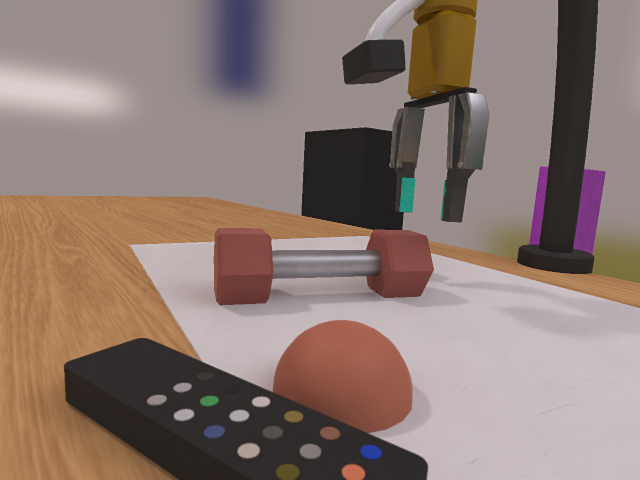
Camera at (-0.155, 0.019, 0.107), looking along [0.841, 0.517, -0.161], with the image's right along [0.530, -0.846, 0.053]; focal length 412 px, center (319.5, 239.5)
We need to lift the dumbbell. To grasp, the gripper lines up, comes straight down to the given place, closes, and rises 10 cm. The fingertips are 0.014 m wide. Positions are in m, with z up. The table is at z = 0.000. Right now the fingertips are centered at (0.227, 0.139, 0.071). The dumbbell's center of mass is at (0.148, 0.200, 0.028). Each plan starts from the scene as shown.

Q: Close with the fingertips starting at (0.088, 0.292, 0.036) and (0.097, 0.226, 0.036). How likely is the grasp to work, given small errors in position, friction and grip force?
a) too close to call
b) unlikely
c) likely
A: b

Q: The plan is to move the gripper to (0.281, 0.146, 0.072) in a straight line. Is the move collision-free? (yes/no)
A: yes

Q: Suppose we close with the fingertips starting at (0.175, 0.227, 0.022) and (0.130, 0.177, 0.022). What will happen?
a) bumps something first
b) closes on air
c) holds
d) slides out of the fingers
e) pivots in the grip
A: c

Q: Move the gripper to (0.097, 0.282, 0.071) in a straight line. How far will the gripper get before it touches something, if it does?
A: All the way

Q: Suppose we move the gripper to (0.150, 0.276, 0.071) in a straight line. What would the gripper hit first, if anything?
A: Nothing
